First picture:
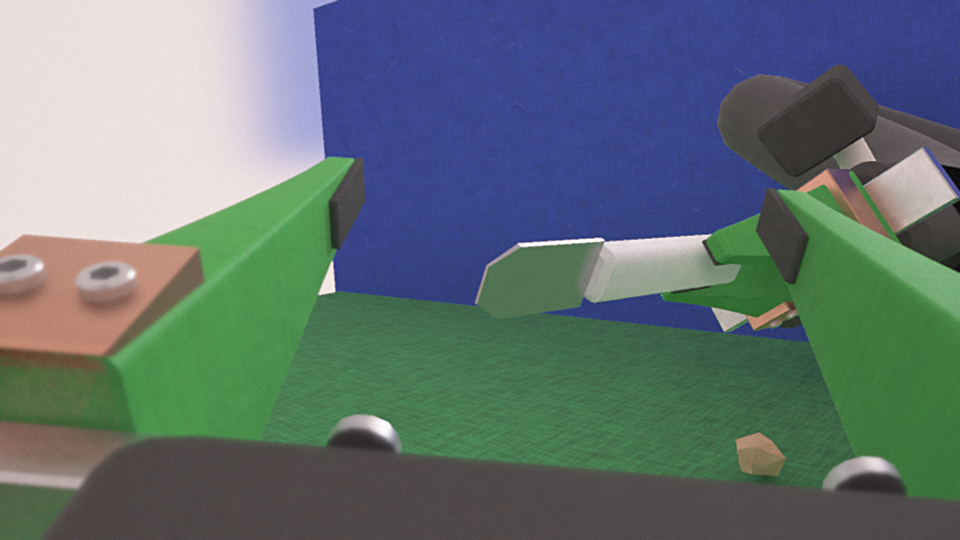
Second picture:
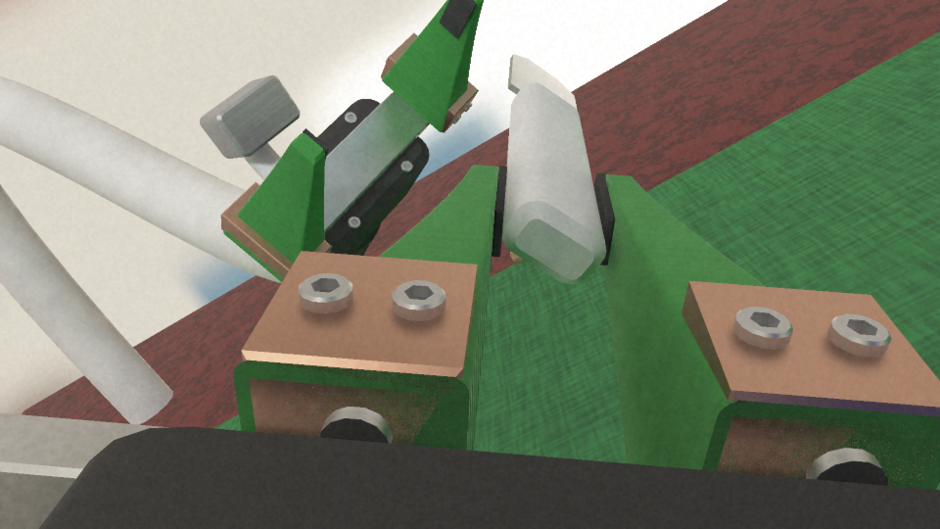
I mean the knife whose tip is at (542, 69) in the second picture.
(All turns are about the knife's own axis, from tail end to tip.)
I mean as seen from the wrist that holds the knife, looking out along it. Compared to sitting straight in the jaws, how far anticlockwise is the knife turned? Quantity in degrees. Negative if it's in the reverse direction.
-30

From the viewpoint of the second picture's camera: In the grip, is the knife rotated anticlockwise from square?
No

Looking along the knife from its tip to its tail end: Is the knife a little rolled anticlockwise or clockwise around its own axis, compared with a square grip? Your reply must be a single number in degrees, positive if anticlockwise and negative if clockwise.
+30

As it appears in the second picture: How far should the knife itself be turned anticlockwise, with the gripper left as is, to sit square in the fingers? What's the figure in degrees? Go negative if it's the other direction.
+30
